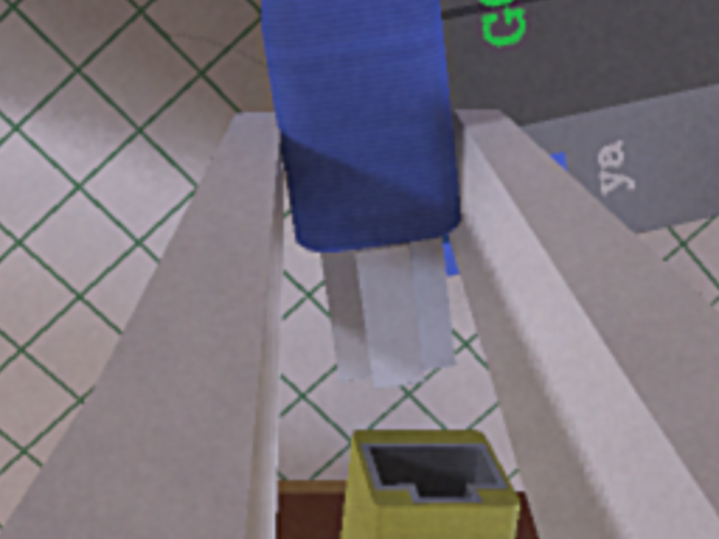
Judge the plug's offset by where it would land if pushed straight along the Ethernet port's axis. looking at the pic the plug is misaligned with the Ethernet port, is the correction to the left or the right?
to the right
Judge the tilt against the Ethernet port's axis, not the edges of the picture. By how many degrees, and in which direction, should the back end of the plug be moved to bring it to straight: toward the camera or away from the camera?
6°, away from the camera
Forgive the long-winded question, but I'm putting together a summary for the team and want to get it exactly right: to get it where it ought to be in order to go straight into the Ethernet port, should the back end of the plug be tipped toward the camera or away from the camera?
Away
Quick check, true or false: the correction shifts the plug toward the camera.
True
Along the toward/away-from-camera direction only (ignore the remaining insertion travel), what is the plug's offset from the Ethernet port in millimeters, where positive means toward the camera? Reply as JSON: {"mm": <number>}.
{"mm": -3}
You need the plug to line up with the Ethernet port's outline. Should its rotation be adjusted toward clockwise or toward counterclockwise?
It should be adjusted toward counterclockwise.
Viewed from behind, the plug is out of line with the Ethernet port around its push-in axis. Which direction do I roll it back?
Counterclockwise
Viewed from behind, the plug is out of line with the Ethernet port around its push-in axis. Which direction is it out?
Clockwise
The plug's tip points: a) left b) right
b
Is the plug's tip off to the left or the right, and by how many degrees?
The right, 12°
